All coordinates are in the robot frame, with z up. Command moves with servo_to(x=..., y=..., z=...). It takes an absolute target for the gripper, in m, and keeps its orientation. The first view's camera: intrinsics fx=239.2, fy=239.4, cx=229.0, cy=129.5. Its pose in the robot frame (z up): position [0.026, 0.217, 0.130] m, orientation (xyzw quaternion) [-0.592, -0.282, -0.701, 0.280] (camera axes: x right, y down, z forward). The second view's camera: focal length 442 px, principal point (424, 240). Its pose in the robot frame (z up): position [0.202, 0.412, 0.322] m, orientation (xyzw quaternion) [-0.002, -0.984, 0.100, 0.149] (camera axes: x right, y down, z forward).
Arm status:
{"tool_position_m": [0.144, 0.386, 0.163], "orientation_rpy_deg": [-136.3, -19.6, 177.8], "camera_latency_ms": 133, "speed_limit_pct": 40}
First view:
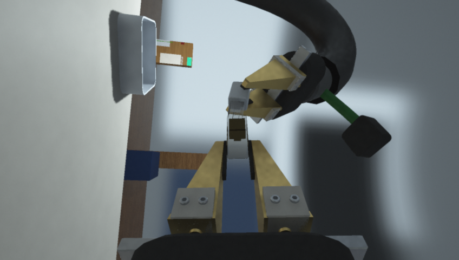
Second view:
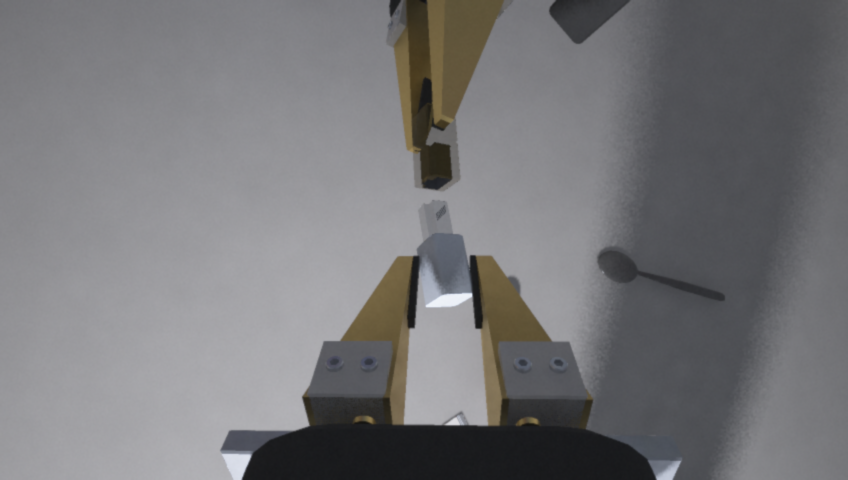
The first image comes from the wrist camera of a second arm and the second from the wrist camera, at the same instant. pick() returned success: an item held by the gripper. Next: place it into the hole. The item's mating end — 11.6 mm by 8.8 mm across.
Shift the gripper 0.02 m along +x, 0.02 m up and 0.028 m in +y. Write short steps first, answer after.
Now at [0.144, 0.386, 0.163]
Move by [0.020, 0.028, 0.020]
x: 0.144 + 0.020 = 0.164
y: 0.386 + 0.028 = 0.414
z: 0.163 + 0.020 = 0.183
Answer: servo_to(x=0.164, y=0.414, z=0.183)
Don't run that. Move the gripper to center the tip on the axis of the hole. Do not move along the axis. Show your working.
Now at [0.144, 0.386, 0.163]
Move by [-0.002, 0.000, 0.001]
x: 0.144 - 0.002 = 0.142
y: 0.386 + 0.000 = 0.386
z: 0.163 + 0.001 = 0.164
Answer: servo_to(x=0.142, y=0.386, z=0.164)
